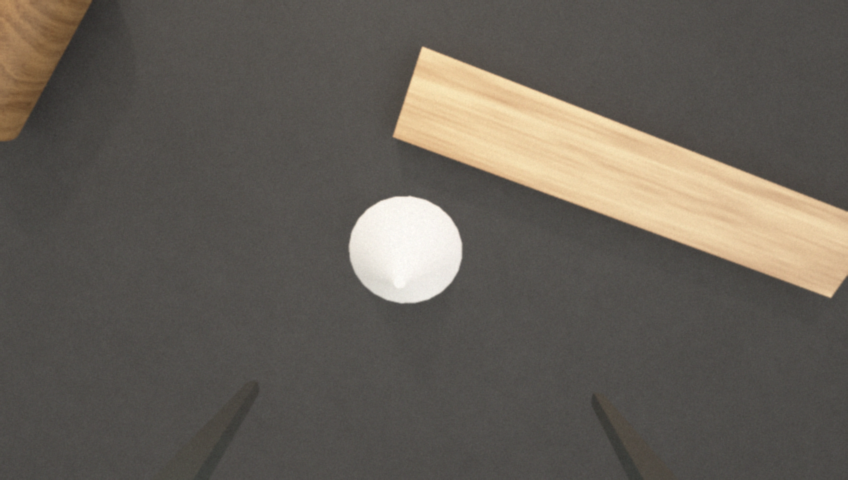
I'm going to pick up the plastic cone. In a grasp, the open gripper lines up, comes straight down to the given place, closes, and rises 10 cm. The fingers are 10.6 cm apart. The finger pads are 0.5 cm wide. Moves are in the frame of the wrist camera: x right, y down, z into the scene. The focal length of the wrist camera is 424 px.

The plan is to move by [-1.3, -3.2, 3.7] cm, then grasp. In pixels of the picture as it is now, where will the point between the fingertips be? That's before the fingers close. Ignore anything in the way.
[391, 279]

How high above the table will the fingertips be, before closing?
4.7 cm

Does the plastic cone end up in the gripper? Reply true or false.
false
